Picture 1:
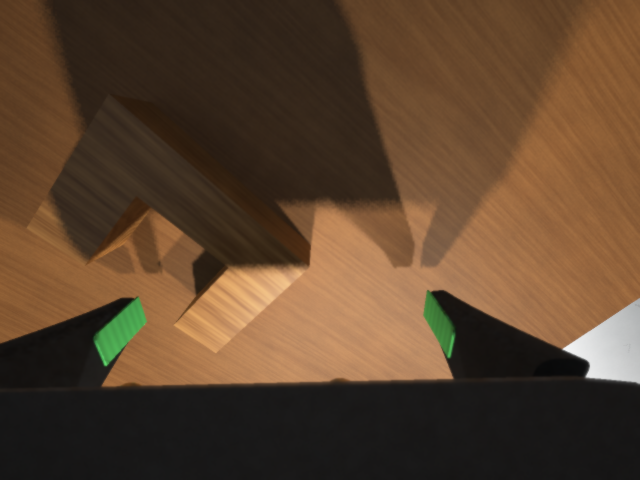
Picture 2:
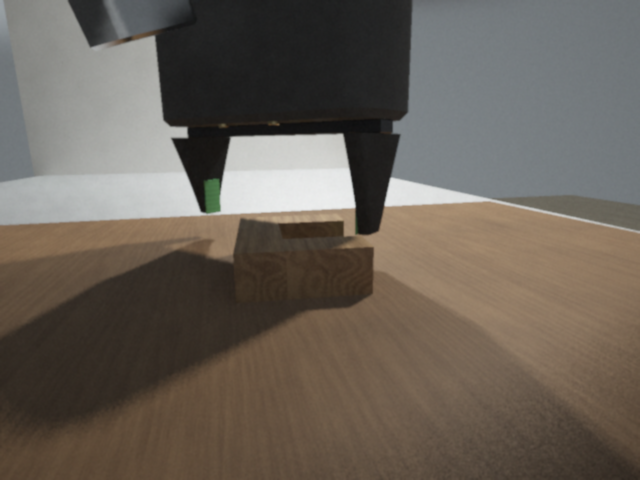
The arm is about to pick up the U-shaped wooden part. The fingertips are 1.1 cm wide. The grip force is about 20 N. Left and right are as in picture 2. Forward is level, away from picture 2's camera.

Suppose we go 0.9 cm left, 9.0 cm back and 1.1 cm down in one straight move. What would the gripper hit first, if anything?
The U-shaped wooden part
